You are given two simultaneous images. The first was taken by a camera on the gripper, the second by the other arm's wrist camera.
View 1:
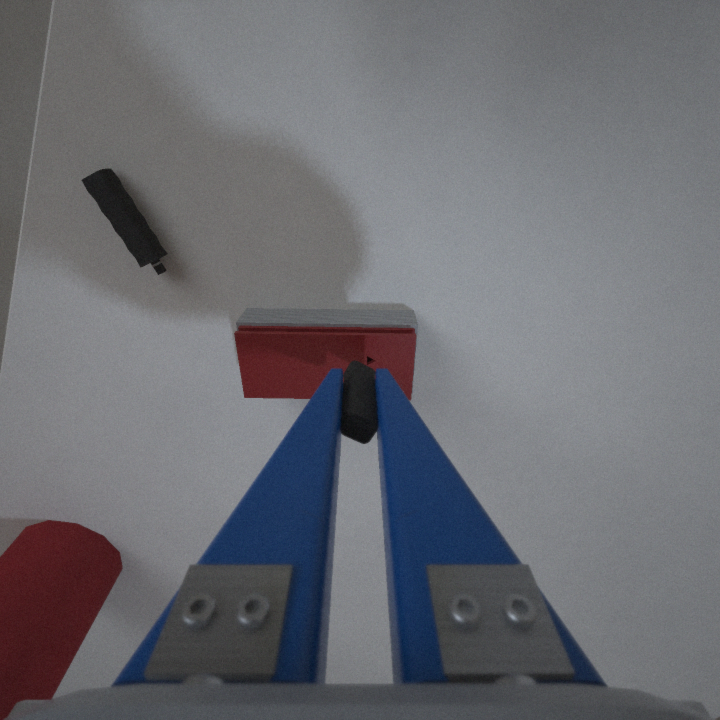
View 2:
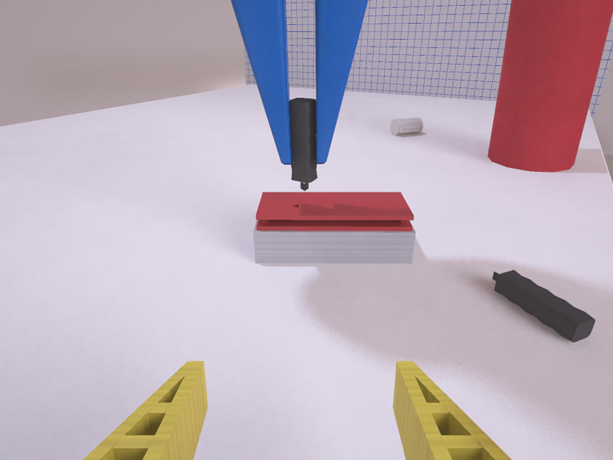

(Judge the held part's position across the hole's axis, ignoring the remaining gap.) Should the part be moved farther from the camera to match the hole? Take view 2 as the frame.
Yes
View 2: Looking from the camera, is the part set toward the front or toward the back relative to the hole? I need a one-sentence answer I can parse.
It is set toward the front.
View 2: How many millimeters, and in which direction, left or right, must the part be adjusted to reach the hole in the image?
4.2 mm, left
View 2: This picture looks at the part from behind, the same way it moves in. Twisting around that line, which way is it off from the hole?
Clockwise.
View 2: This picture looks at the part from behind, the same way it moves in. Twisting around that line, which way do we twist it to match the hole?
Counterclockwise.
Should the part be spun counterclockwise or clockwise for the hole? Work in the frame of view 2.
Counterclockwise
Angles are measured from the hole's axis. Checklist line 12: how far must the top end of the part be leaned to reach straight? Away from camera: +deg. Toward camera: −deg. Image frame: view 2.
3°
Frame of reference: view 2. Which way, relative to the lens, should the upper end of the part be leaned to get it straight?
Away from the lens
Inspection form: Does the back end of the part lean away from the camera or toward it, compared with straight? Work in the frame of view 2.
The back end leans 3° toward the camera.
